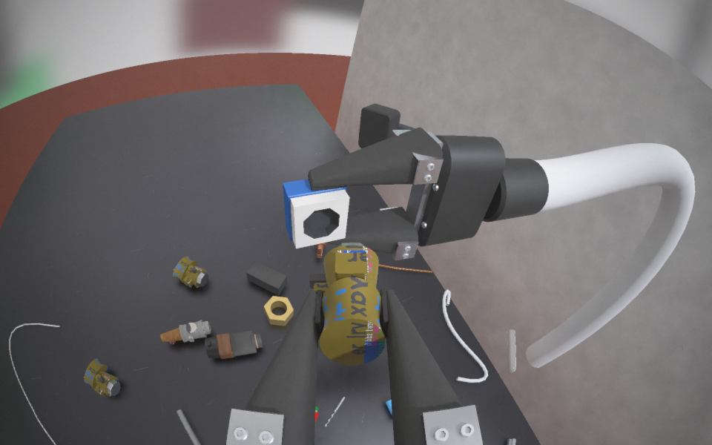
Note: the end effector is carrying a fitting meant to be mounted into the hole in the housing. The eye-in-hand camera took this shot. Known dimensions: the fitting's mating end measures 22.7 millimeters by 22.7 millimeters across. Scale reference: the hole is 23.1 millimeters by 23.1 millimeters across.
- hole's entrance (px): [321, 224]
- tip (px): [351, 257]
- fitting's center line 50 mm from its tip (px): [352, 342]
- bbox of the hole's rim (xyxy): [303, 208, 339, 238]
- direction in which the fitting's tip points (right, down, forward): [-0.02, -0.63, 0.77]
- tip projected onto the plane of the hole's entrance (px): [330, 217]
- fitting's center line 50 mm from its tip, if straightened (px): [394, 337]

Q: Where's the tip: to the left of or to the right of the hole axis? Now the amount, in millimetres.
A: right, 6.5 mm

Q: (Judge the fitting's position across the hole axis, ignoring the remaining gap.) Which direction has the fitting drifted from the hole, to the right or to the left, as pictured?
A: It has drifted to the right.

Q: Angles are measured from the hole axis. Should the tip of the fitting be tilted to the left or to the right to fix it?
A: The tip should be tilted to the left.

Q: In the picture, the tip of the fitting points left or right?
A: right

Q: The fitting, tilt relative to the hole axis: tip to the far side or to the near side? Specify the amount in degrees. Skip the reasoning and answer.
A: far side, 10°

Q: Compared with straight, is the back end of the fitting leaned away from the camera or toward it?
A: Toward the camera
